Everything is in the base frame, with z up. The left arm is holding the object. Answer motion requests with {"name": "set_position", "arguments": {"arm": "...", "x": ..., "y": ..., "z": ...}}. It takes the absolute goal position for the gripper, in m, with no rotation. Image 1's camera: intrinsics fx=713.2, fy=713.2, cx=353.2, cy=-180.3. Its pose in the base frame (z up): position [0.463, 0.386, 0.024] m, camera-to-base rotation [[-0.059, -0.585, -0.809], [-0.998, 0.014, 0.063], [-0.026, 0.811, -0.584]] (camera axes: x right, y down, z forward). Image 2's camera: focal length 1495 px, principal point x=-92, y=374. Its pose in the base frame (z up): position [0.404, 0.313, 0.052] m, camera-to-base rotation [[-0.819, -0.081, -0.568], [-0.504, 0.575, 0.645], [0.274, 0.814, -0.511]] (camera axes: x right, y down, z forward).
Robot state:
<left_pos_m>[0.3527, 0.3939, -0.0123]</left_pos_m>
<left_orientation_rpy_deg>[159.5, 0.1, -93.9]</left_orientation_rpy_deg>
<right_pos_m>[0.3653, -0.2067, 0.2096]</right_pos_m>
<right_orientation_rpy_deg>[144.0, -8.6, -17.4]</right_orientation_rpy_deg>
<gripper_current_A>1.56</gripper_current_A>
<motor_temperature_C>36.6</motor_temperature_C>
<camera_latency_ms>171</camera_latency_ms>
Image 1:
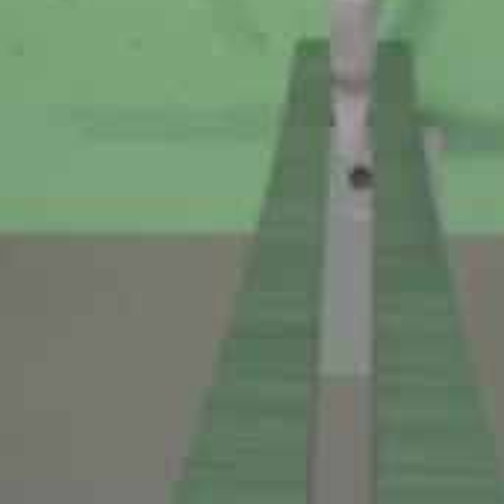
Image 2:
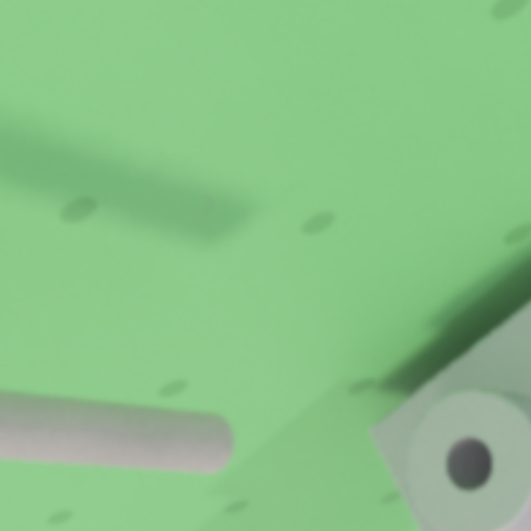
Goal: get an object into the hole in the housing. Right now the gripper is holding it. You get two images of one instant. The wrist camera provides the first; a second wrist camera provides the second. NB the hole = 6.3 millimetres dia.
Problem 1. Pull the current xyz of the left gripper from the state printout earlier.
[0.3527, 0.3939, -0.0123]

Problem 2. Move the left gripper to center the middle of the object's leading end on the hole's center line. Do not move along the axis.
{"name": "set_position", "arguments": {"arm": "left", "x": 0.3527, "y": 0.3940, "z": -0.0122}}

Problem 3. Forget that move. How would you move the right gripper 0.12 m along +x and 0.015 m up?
{"name": "set_position", "arguments": {"arm": "right", "x": 0.4853, "y": -0.2067, "z": 0.2246}}
